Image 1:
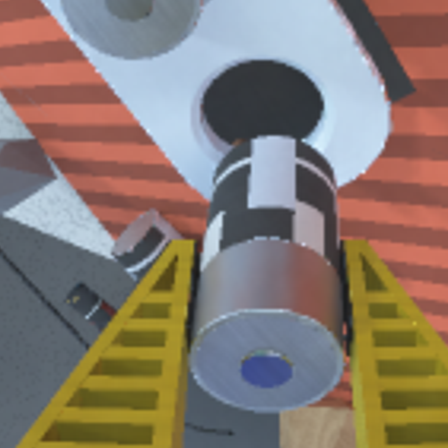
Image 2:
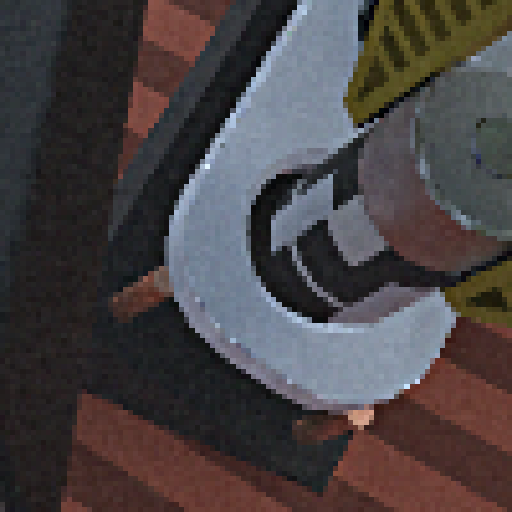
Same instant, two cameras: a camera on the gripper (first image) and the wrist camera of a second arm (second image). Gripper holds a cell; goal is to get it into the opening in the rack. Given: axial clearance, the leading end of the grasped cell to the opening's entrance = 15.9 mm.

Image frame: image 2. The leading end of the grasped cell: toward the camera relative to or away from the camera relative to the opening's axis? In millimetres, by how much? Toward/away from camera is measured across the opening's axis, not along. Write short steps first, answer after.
Image 2: tip at (345, 246), opening at (329, 240)
Image 1: tip at (274, 186), opening at (262, 119)
Let g be the gap along the axis, d the offset away from image 2's camera, and s the offset downward in image 2
s ≈ 2.3 mm
In image 2 it looks 1.7 mm out along the axis: 0.49 g + 0.87 d - 0.01 s = 1.7
In image 1 it looks 14.1 mm out along the axis: 0.52 g - 0.85 d - 0.05 s = 14.1
Solving: g = 15.9 mm, d = -7.0 mm
=> Toward, 7.0 mm

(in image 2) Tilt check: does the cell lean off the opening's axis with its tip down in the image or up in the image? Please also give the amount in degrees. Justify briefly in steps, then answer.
Tip at (345, 246)
50 mm back along its center line: (498, 148)
If it were straight, that would be at (504, 158)
The difference has a component of 11.8 px up in the image
At about 7.31 px/mm, that's 11.8 / 7.31 = 1.6 mm
Its back end leans asin(1.6 / 50) = 2° that way, so its tip points down in the image
=> Down, 2 deg
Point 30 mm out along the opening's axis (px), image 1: (261, 201)
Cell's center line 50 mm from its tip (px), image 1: (266, 365)
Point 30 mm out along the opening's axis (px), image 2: (412, 192)
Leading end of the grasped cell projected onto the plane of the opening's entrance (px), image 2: (304, 269)
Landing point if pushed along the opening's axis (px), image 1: (274, 145)
